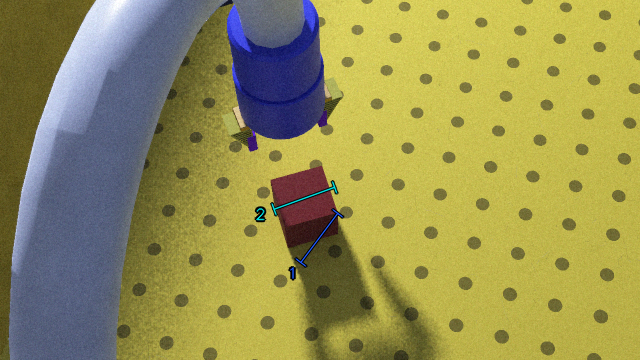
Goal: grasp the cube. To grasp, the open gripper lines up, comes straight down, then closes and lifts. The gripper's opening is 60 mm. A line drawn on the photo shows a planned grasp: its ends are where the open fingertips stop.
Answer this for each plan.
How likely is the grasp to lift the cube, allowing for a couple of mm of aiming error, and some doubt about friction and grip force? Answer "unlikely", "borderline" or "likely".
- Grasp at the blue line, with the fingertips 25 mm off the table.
unlikely
